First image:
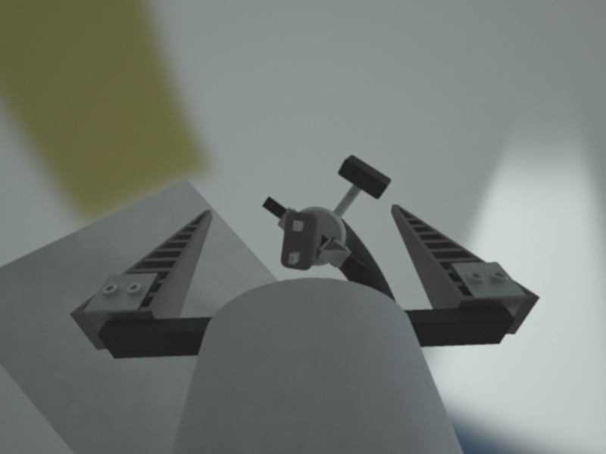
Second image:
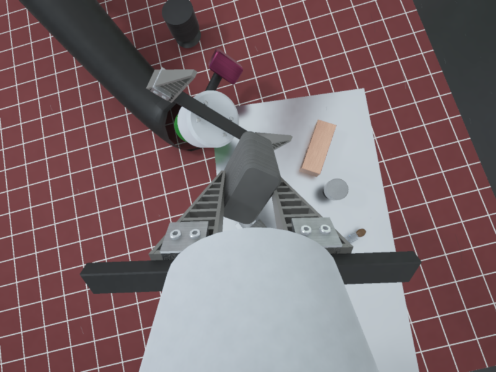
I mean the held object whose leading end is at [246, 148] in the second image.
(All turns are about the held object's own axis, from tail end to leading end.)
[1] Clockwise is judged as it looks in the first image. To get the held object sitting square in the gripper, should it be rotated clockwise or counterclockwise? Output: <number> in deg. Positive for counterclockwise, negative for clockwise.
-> -28

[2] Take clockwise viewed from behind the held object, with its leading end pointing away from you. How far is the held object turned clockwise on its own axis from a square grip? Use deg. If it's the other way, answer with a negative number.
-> 28

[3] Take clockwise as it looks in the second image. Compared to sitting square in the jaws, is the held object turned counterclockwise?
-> no

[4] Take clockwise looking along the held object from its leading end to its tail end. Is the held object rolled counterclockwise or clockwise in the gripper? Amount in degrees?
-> counterclockwise, 28°

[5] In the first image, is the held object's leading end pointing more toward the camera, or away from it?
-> toward

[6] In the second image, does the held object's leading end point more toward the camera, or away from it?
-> away
